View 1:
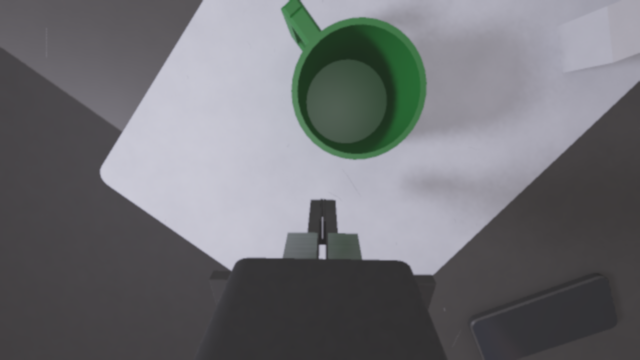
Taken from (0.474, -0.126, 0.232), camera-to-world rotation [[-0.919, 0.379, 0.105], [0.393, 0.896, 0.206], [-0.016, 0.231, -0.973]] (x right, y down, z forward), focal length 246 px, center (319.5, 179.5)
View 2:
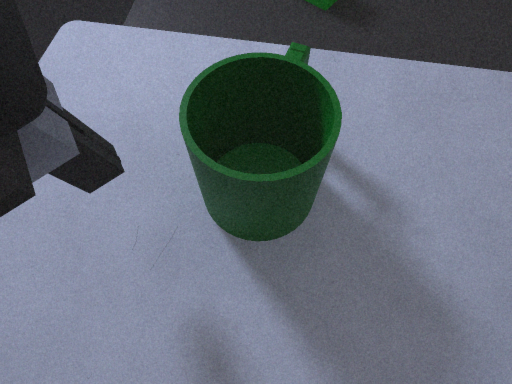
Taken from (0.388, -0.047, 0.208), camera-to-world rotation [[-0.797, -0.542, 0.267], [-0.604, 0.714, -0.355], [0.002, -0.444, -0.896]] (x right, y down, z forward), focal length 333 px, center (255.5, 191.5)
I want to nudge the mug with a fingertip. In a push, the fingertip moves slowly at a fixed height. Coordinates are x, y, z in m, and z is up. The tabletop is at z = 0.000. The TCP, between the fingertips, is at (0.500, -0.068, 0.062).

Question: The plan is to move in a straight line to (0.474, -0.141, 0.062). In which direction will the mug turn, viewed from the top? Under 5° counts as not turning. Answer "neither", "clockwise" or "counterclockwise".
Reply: clockwise
